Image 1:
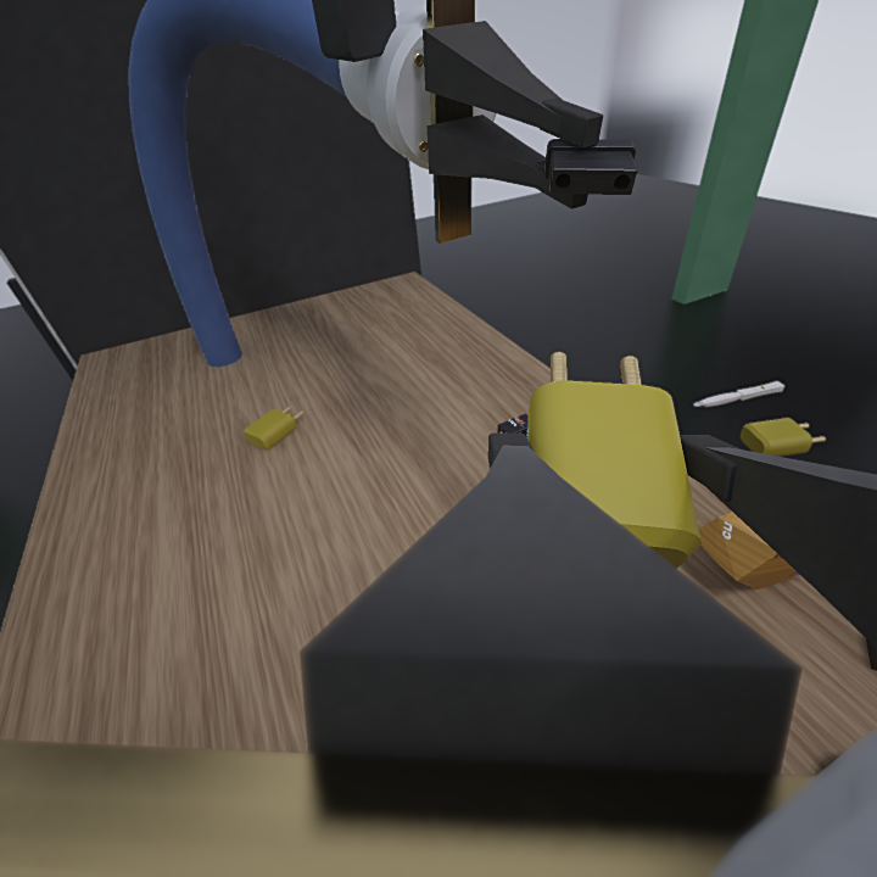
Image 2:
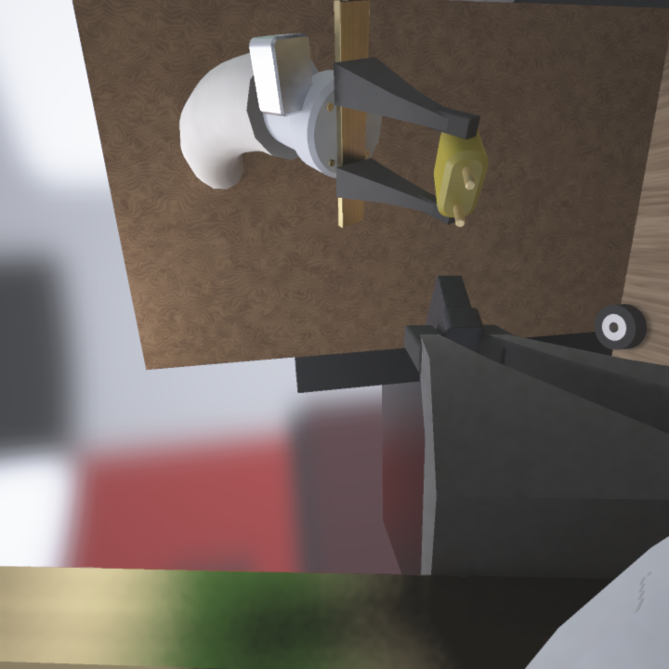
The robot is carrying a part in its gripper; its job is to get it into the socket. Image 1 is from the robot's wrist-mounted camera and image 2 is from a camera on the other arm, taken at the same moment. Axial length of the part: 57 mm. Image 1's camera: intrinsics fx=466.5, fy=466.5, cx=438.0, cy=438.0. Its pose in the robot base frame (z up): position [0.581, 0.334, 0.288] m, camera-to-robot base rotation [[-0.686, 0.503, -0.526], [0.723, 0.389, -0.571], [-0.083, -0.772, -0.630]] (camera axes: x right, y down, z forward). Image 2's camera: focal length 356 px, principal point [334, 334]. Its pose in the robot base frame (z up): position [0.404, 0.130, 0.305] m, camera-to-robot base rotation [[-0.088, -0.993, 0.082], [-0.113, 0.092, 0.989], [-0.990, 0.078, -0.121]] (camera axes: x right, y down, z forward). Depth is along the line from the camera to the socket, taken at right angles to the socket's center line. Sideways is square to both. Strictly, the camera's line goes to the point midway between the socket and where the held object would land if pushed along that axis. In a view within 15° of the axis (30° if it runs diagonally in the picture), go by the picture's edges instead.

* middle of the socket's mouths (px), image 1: [592, 182]
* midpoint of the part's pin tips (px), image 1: [593, 358]
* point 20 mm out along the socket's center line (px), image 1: [597, 208]
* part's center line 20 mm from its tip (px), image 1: [597, 415]
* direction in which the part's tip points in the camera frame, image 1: [0.13, -0.81, 0.57]
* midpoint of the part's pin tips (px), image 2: [465, 205]
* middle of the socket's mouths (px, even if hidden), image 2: [441, 304]
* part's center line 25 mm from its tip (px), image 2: [460, 180]
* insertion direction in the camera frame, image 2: [-0.02, 0.77, -0.64]
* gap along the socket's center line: 64.4 mm
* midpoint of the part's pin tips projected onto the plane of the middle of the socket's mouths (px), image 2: [504, 304]
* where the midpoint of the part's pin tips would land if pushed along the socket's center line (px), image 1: [579, 246]

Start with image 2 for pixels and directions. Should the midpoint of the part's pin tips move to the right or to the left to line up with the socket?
left

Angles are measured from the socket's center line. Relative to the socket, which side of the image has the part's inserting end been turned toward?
Left

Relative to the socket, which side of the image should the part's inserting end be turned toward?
Right

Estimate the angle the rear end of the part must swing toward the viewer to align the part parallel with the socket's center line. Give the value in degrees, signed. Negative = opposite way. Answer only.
+3

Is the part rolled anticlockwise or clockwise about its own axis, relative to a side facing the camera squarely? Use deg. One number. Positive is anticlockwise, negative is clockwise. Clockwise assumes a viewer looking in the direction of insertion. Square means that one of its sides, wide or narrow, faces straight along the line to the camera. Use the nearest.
+23

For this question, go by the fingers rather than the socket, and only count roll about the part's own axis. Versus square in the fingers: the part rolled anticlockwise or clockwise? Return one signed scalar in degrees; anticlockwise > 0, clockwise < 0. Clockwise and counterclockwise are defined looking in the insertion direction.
+1

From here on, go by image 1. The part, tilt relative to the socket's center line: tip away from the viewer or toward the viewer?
toward

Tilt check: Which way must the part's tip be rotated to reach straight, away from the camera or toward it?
The tip must be rotated 6° away from the camera.
